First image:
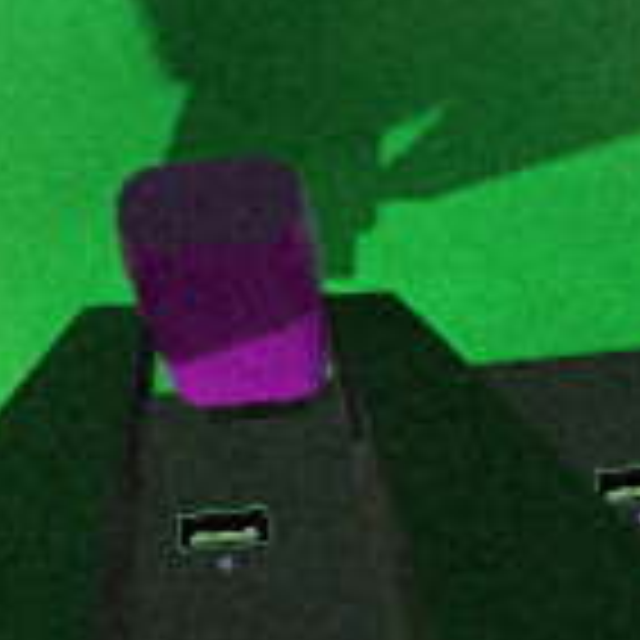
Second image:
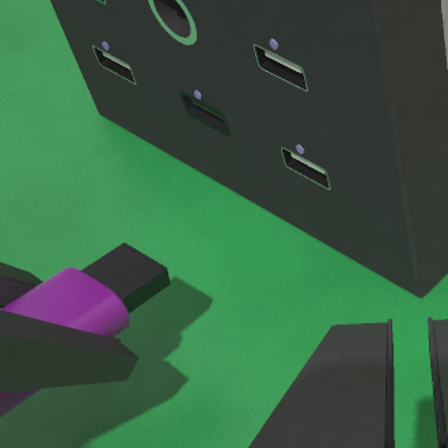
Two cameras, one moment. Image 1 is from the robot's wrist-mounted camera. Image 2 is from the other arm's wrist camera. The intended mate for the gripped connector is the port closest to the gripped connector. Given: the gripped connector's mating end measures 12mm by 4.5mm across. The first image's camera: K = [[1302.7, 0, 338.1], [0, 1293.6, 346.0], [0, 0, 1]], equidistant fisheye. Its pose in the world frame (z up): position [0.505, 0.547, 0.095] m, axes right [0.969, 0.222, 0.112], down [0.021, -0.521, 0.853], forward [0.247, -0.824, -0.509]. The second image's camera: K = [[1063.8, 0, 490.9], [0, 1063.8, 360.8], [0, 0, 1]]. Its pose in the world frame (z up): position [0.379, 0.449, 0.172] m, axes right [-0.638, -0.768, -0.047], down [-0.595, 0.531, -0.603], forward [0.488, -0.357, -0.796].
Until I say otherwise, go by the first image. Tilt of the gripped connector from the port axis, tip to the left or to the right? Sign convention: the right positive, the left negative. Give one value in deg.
3.1
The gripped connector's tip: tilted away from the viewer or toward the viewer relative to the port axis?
Away
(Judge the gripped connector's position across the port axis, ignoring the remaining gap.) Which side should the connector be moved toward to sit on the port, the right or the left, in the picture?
left
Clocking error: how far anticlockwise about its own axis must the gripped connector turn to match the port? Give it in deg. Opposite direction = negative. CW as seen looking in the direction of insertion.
1.6
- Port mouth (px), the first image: (223, 529)
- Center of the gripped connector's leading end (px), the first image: (258, 401)
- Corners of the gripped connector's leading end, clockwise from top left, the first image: (206, 388), (307, 379), (310, 414), (208, 423)
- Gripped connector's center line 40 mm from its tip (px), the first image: (220, 252)
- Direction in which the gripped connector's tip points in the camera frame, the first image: [0.03, 0.37, 0.93]
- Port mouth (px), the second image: (305, 168)
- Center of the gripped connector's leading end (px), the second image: (147, 262)
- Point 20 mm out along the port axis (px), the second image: (236, 225)
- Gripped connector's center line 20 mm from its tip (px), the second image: (64, 319)
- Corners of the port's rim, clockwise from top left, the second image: (281, 147), (325, 171), (330, 189), (286, 165)
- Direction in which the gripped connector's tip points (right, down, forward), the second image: [0.57, -0.57, 0.59]
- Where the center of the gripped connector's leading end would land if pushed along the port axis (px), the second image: (281, 155)
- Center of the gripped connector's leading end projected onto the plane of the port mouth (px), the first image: (272, 524)
